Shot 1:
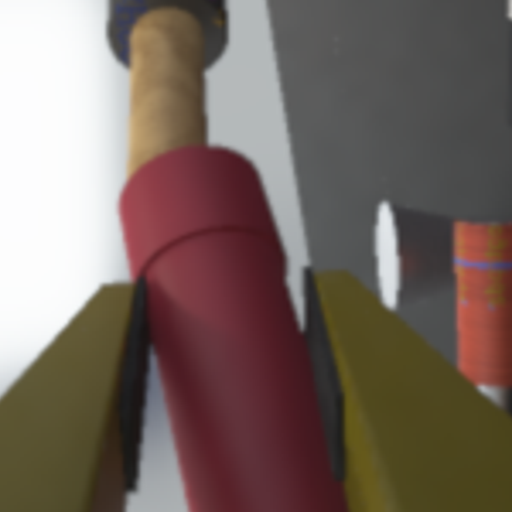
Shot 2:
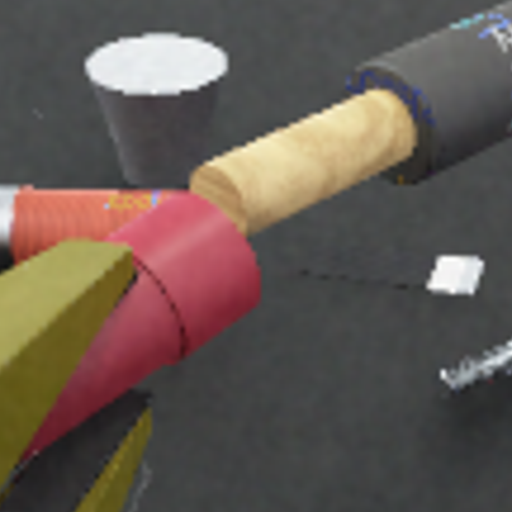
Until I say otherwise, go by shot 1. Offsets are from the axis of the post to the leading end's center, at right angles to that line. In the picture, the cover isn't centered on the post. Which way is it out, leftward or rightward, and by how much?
Rightward, 3 mm
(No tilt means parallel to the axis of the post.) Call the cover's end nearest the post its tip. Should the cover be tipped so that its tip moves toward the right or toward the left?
Its tip should move toward the right.
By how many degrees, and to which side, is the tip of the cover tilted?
10° to the left
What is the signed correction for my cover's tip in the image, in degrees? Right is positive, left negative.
10°
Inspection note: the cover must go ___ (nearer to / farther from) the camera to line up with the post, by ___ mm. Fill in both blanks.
Farther from, 5 mm
